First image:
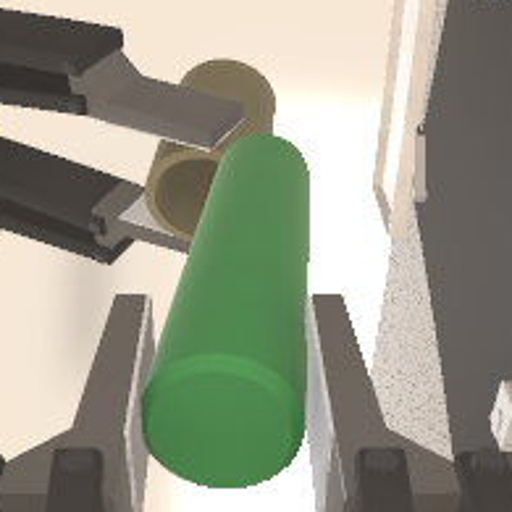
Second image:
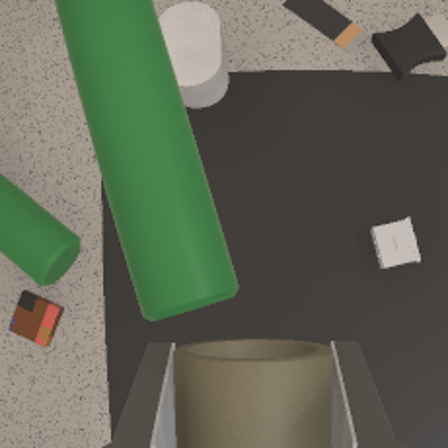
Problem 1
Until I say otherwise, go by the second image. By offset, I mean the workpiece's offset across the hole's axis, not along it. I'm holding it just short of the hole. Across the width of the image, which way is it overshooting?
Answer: To the left.
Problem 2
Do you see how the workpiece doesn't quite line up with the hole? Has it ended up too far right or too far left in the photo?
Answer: It's ended up too far left.
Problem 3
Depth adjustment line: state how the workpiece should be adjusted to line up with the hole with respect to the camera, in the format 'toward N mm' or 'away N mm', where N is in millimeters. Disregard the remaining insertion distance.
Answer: toward 21.0 mm
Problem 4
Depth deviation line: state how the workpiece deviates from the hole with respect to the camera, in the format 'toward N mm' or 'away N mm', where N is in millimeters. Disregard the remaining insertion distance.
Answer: away 21.0 mm
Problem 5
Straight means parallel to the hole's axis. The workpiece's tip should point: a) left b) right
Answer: a
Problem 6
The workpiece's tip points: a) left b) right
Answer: b
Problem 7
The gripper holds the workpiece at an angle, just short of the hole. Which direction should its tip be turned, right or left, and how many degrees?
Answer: Left, 16 degrees
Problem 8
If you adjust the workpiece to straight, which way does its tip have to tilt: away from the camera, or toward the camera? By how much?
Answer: Away from the camera, 2 degrees
